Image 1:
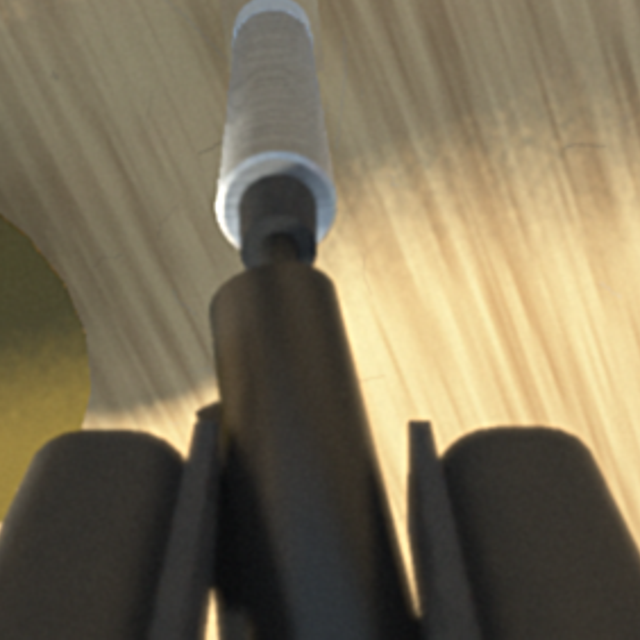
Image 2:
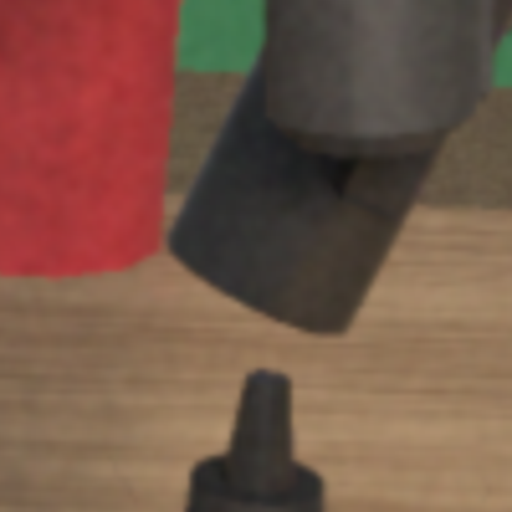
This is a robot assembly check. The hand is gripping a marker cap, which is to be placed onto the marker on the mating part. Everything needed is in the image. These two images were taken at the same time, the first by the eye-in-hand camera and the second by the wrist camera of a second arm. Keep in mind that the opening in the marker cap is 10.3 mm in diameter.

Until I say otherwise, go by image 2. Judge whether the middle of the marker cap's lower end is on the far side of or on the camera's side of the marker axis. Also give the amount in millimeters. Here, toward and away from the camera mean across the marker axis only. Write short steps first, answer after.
Image 2: leading end at [255, 287], marker at [268, 377]
Image 1: leading end at [273, 303], marker at [279, 282]
Let g be the gap along the axis, d the offset away from image 2's camera, and s the offset to the right in image 2
s ≈ -1.3 mm
In image 2 it looks 5.3 mm out along the axis: 0.94 g + 0.34 d = 5.3
In image 1 it looks -0.7 mm across the axis (right is positive): 0.99 d + 0.16 s = -0.7
Solving: g = 5.8 mm, d = -0.5 mm
So: 0.5 mm to the camera's side

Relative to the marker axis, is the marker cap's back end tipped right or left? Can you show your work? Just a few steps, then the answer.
Leading end at [255, 287]
10 mm back along its center line: [330, 140]
If it were straight, that would be at [271, 126]
The difference has a component of 60.8 px right
At about 16.93 px/mm, that's 60.8 / 16.93 = 3.6 mm
Its back end leans asin(3.6 / 10) = 21° that way, so its leading end points left
So: Right

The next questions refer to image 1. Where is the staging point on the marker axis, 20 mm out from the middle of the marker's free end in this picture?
[283, 407]

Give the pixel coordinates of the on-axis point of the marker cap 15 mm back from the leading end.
[299, 444]

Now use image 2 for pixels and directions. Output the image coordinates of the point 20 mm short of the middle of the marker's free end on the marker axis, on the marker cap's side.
[300, 58]

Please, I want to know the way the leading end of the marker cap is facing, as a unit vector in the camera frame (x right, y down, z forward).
[-0.44, 0.87, 0.22]

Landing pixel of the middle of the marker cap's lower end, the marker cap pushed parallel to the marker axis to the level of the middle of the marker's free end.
[246, 378]

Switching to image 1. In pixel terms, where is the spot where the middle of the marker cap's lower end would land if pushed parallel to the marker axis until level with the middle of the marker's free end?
[272, 272]

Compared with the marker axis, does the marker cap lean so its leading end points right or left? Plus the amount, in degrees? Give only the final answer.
7 degrees left

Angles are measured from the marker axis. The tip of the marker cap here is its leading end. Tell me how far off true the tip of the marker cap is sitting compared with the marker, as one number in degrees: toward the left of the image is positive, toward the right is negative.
7°

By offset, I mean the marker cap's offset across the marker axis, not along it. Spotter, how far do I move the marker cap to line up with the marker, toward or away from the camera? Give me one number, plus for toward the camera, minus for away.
-1.2 mm
